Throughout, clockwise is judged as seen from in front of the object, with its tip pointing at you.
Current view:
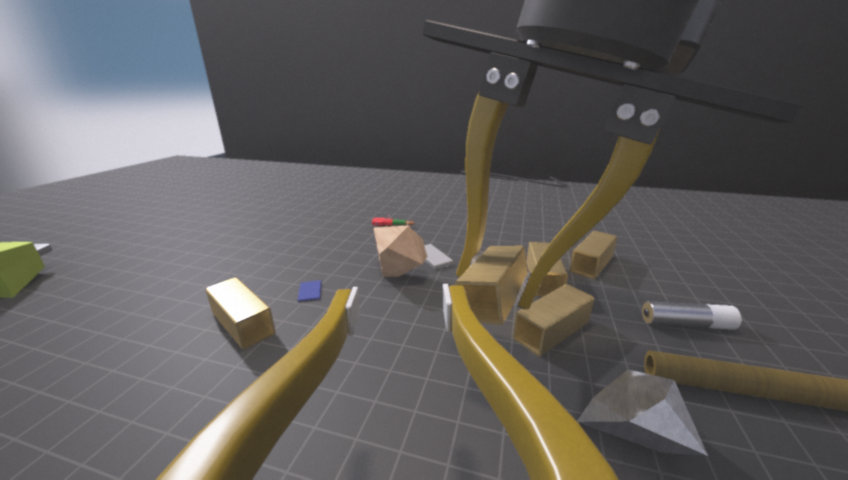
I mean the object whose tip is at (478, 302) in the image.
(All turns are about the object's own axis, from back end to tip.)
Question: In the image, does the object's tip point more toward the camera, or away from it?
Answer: toward
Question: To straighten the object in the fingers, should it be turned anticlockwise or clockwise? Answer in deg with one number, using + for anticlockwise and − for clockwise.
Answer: -26
